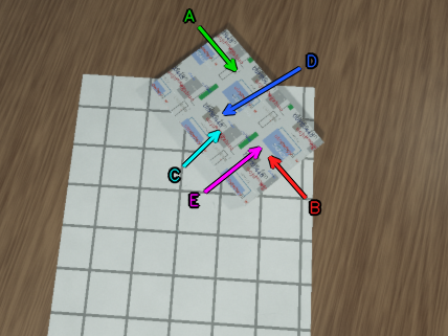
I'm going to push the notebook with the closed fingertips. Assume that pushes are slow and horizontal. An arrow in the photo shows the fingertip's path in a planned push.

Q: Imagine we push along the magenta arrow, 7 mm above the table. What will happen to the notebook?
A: It slides, and turns counterclockwise by about 25° (seen from above).
